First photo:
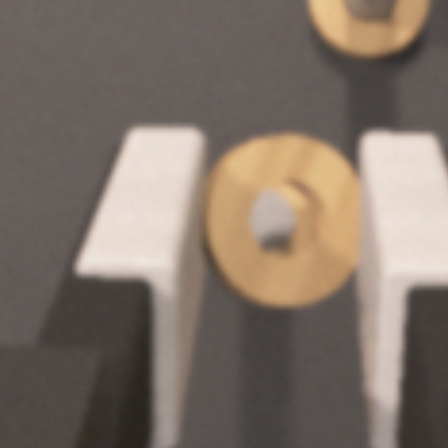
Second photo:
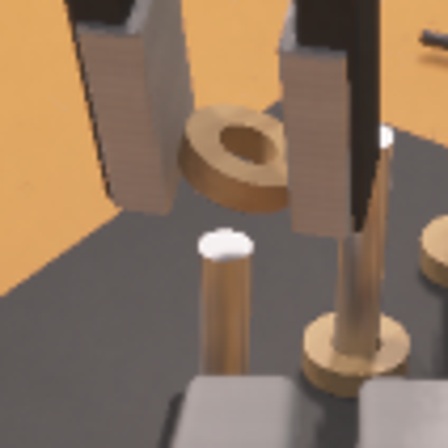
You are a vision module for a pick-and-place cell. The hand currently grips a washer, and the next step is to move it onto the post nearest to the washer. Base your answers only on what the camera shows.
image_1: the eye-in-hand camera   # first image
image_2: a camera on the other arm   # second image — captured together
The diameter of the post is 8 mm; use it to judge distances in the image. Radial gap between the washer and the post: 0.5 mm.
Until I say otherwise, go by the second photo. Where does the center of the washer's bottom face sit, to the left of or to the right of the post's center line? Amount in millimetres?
right, 2 mm
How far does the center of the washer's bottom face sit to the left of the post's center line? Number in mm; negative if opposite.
-2
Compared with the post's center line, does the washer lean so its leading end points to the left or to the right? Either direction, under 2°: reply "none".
left
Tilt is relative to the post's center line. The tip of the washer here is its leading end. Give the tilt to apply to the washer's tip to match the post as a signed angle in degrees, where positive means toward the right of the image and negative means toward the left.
+18°
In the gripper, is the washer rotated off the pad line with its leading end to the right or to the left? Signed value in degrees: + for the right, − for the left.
-18
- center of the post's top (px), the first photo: [262, 220]
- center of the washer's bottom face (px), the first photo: [274, 221]
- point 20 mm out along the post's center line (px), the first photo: [259, 219]
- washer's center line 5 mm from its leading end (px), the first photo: [288, 220]
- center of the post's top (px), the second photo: [225, 245]
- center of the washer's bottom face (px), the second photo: [236, 173]
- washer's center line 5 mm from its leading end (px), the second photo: [247, 146]
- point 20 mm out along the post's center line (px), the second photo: [226, 132]
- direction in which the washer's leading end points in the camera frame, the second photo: [-0.29, 0.71, 0.64]
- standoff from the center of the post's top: 13 mm
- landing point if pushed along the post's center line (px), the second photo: [235, 247]
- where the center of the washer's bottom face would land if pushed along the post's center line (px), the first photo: [275, 221]
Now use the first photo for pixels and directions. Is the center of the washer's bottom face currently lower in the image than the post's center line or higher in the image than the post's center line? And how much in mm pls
0 mm
